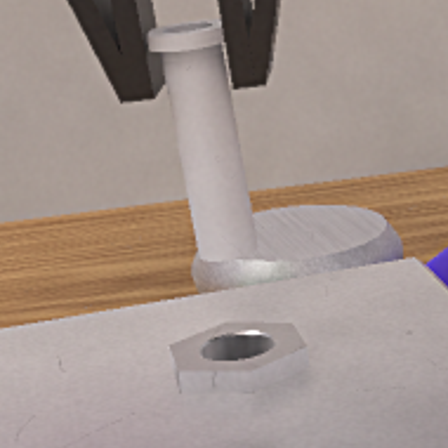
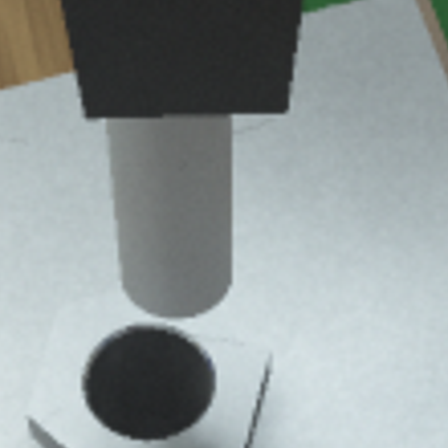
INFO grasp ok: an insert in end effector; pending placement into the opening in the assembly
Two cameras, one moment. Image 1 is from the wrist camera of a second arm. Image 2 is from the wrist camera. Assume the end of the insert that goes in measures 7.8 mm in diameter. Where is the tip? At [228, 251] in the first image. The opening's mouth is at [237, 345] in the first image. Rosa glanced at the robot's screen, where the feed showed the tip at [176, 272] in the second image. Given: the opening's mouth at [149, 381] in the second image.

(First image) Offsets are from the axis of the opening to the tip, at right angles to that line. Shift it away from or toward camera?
Toward
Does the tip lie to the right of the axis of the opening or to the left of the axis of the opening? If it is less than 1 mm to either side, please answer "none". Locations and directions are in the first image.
none
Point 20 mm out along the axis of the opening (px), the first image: [220, 204]
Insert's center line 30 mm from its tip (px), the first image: [188, 31]
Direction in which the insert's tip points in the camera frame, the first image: [0.10, 0.95, 0.28]
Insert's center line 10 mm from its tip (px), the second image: [171, 161]
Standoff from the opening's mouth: 12.7 mm
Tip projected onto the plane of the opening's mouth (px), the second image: [181, 380]
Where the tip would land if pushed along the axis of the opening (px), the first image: [239, 338]
